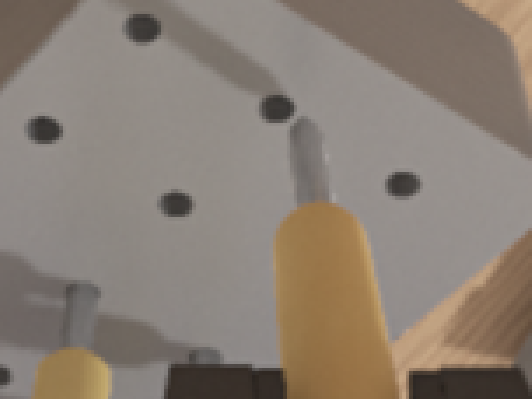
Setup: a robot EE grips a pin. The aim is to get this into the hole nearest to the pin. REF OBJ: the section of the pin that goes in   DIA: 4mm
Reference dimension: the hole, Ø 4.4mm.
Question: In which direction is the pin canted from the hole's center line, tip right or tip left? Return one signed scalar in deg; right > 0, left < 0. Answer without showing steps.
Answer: -1
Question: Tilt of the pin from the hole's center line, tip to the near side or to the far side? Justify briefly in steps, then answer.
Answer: If it were straight, the pin would be seen about 45° from end-on
It's seen about 21° from end-on
Its tail end leans 45 - 21 = 24° to the near side, so its tip points to the far side
=> Far side
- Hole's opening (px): [276, 108]
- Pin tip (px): [302, 117]
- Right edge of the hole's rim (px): [295, 108]
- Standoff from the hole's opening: 1.2 mm
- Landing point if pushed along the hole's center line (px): [302, 109]
